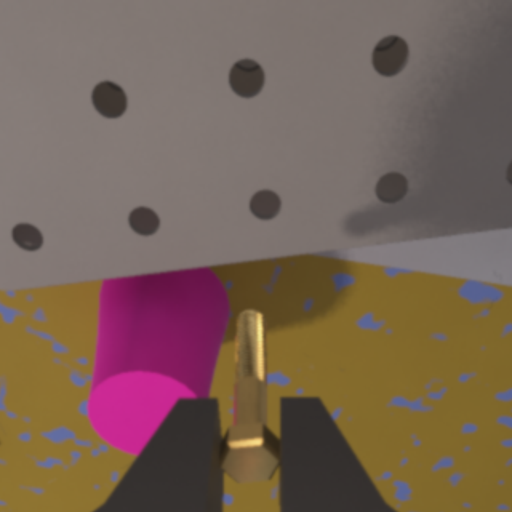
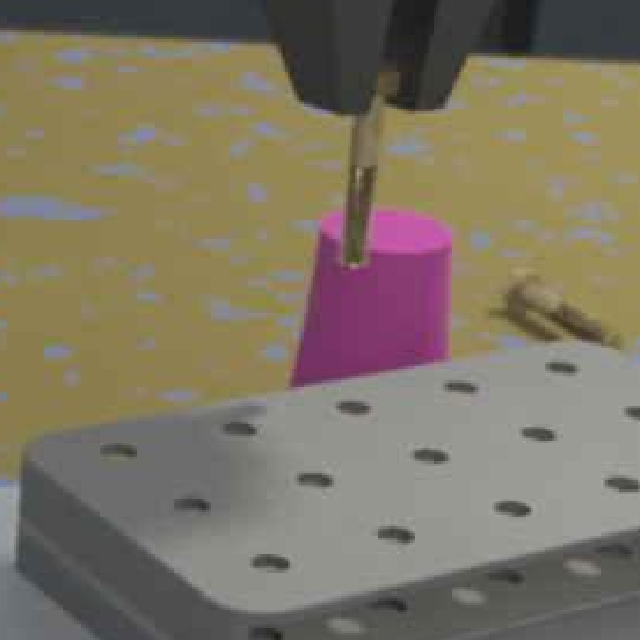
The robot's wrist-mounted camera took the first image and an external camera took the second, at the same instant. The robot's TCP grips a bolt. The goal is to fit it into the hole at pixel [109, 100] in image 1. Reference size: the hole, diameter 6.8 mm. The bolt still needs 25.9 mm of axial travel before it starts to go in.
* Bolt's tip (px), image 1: (251, 321)
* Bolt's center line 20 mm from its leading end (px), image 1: (250, 384)
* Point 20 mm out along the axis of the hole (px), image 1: (92, 145)
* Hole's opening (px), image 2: (538, 434)
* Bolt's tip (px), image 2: (352, 262)
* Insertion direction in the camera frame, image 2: [-0.10, 0.93, 0.34]
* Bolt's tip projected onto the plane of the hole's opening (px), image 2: (339, 384)
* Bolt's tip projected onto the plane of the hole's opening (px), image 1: (253, 252)
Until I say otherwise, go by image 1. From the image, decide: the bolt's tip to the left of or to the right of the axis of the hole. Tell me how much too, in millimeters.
34.0 mm right
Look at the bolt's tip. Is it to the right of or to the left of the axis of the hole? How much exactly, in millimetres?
34.0 mm right
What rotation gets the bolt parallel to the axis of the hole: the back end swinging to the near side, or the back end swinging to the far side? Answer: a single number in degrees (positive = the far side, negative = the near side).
3
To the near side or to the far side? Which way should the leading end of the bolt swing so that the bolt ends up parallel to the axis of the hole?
Near side
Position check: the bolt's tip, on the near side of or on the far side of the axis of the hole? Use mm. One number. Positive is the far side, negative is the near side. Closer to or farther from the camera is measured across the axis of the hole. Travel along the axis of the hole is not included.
25.2
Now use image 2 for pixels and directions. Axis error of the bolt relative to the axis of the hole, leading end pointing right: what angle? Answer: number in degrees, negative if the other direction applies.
-1
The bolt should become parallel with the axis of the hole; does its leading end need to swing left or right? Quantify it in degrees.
1° right
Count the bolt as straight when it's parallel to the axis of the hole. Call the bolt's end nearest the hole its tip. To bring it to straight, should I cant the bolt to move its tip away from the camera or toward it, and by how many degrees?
Tip toward the camera, 2°
